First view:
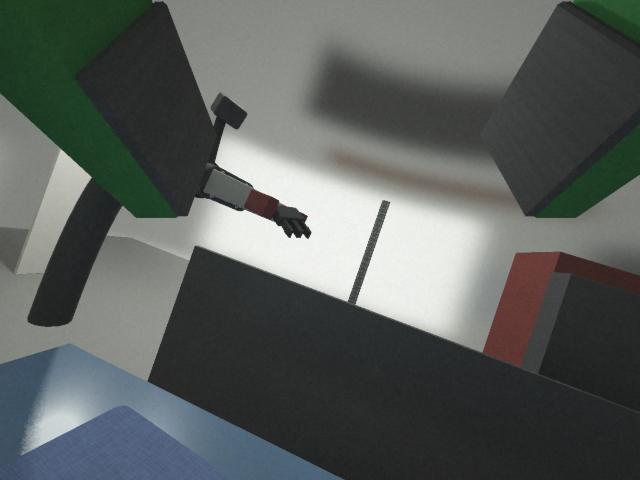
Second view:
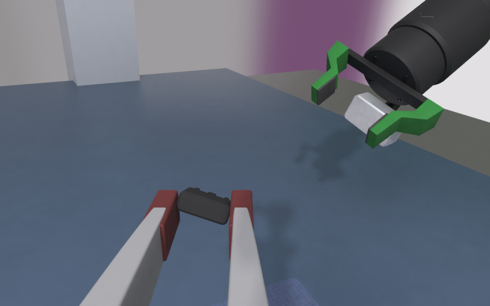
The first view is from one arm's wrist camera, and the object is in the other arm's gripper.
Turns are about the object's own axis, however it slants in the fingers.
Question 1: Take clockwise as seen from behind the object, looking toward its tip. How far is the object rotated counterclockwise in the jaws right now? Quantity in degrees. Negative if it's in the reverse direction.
-18

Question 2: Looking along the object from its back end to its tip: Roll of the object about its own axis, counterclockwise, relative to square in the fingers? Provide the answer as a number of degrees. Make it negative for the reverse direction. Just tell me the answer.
-18
